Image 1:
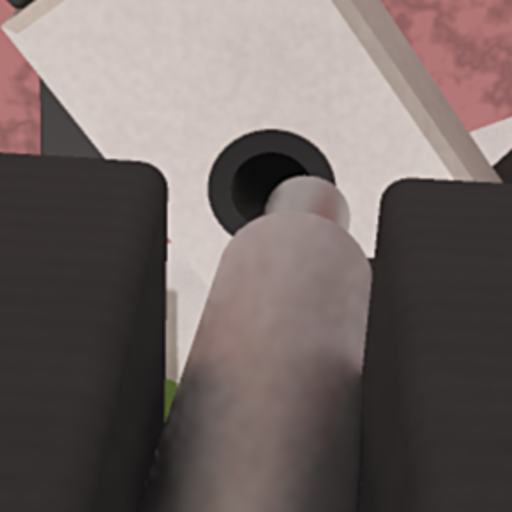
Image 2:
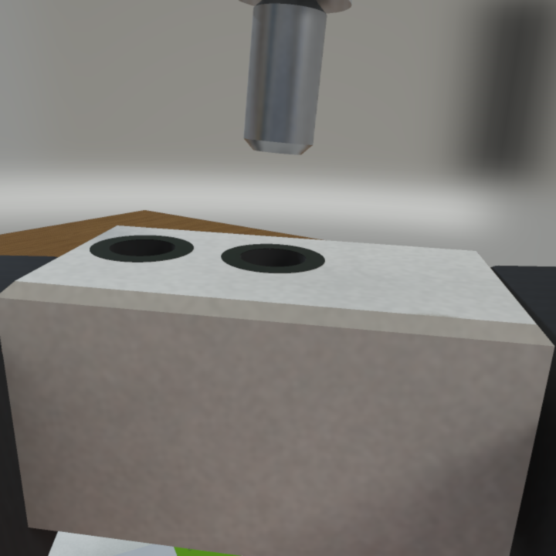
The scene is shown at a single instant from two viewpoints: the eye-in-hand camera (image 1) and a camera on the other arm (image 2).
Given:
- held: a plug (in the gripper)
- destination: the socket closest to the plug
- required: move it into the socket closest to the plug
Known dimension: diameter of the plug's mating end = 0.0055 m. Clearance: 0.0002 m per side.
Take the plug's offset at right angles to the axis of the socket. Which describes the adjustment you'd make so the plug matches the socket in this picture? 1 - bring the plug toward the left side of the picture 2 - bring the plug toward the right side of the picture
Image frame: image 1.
1
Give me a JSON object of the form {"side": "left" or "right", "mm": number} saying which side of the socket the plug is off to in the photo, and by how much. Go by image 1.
{"side": "right", "mm": 2.6}
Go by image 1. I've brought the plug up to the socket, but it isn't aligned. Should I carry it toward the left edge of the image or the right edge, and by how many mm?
The left edge, 2.6 mm
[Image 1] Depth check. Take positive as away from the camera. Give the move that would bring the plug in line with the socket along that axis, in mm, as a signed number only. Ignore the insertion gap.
+2.4
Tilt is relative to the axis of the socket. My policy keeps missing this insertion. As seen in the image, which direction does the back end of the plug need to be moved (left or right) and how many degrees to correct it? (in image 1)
Right, 4 degrees
